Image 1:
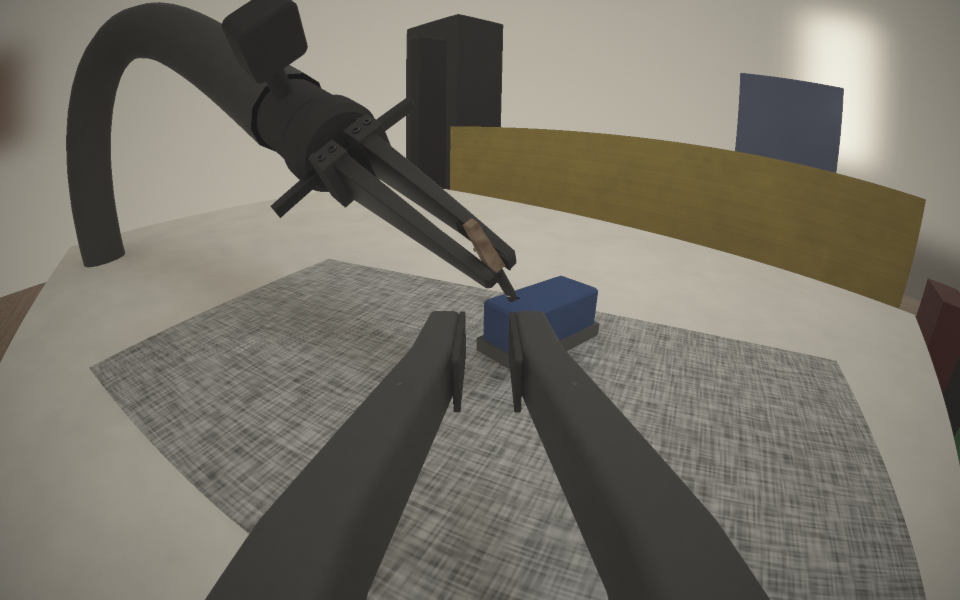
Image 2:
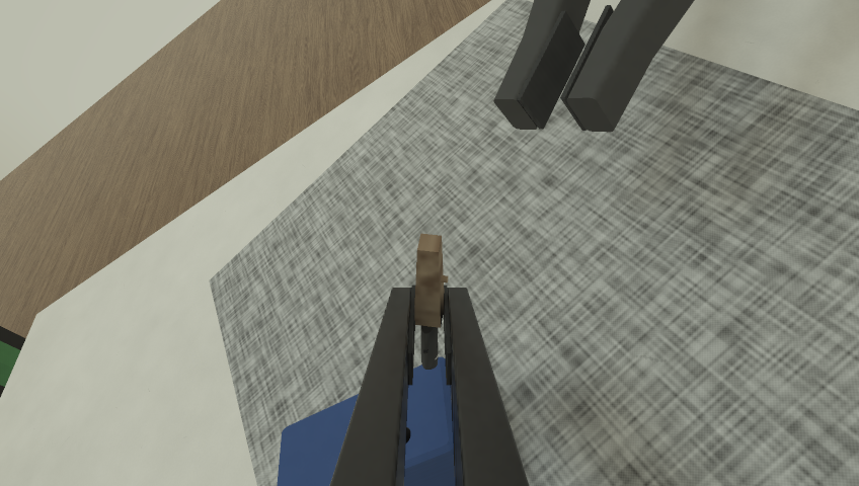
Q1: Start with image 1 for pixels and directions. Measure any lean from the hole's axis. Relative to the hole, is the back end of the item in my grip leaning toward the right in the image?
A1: No
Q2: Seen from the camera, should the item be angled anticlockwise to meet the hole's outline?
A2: Yes
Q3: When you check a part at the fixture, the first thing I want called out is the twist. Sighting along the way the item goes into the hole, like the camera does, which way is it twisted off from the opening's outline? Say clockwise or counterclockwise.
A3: clockwise
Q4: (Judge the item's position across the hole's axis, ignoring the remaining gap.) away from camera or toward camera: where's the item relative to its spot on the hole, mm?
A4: toward camera, 20.6 mm
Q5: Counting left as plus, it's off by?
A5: 1.2 mm
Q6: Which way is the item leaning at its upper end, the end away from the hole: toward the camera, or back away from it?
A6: Toward the camera
